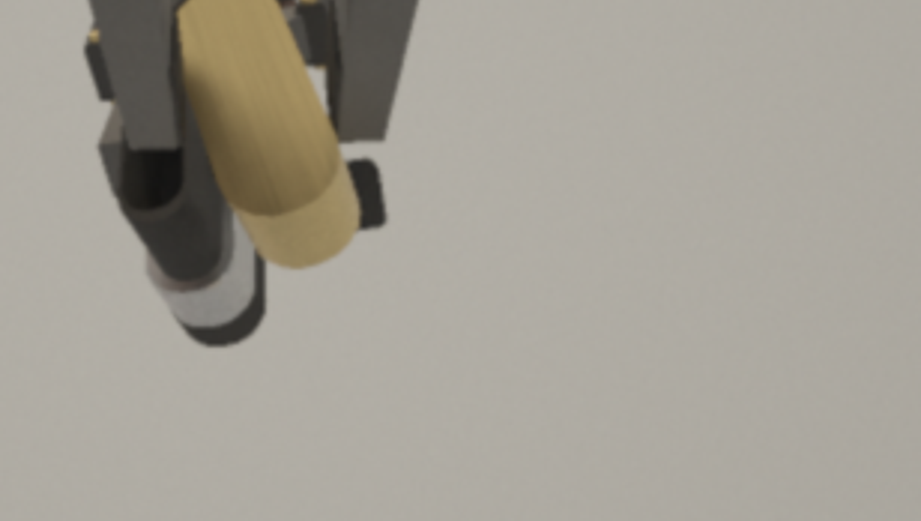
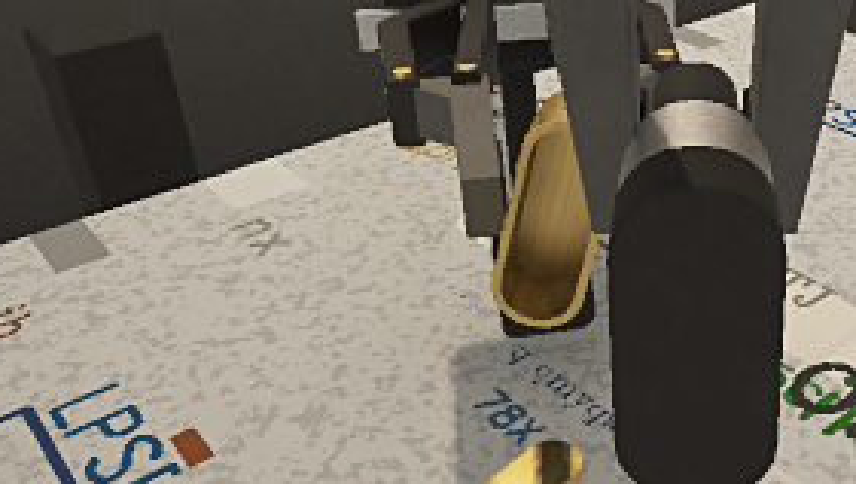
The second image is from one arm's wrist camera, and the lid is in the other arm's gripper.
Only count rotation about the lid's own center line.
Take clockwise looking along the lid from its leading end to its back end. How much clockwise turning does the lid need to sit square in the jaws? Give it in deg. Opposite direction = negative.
-16

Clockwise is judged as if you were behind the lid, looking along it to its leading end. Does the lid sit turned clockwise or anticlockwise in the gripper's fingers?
Anticlockwise

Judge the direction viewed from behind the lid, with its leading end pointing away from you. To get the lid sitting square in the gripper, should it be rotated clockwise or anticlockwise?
Clockwise

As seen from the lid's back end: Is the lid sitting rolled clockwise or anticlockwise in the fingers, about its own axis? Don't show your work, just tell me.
Anticlockwise
